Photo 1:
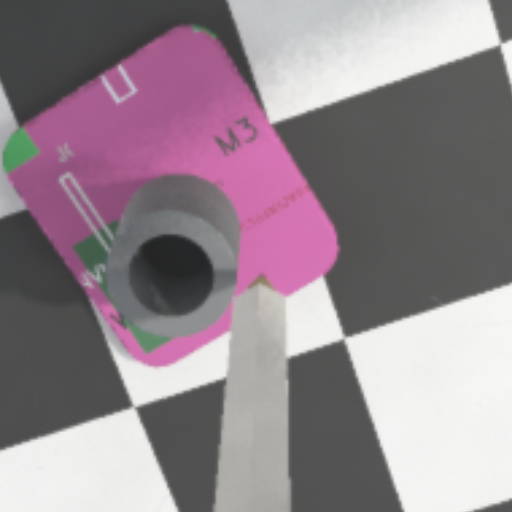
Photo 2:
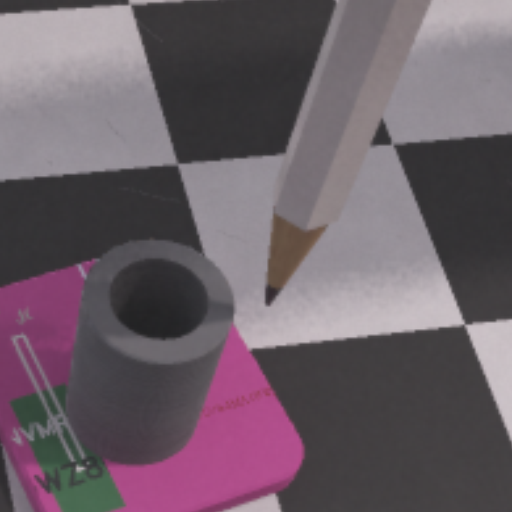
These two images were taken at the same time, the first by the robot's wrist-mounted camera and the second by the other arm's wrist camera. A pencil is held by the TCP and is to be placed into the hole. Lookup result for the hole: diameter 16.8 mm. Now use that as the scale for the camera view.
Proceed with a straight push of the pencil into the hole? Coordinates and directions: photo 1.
No. Move the pencil 17.5 mm left and 3.2 mm farther from the camera. Then push it straight in.
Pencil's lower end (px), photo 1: [261, 275]
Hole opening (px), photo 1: [171, 276]
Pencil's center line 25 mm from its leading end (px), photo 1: [260, 316]
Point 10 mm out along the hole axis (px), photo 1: [167, 291]
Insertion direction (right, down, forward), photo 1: [-0.01, -0.41, 0.91]
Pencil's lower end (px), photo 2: [267, 303]
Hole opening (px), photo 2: [158, 298]
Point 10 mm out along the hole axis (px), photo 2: [169, 257]
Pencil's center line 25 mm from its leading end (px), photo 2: [310, 190]
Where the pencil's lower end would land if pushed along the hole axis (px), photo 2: [264, 312]
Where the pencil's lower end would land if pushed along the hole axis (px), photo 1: [261, 272]
